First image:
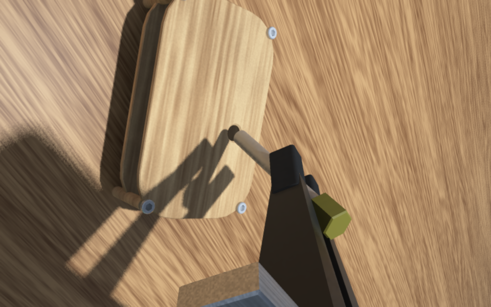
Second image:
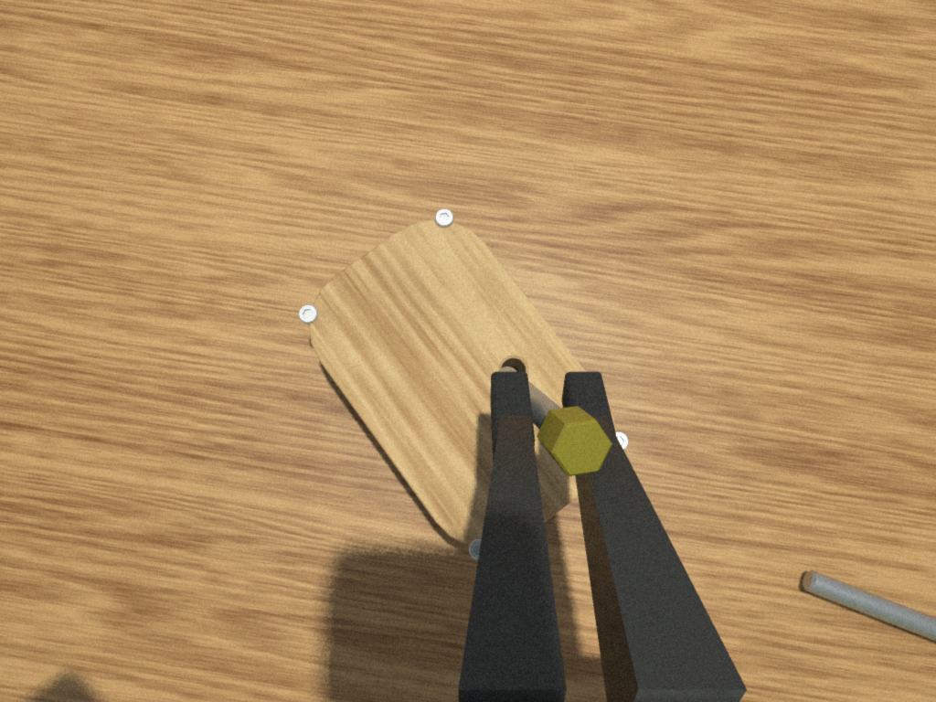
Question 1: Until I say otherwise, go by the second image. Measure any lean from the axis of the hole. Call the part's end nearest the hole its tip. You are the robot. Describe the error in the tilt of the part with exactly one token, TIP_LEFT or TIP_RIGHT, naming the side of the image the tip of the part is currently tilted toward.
TIP_LEFT
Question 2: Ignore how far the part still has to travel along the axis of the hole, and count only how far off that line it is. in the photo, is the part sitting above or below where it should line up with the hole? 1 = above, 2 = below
2
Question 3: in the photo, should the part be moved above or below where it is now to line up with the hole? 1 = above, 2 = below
1
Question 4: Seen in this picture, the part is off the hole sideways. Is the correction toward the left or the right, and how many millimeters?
Toward the right, 2.8 mm
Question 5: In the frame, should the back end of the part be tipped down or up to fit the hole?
up
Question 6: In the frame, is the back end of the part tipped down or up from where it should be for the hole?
down
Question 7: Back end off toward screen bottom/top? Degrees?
Toward screen bottom, 20°
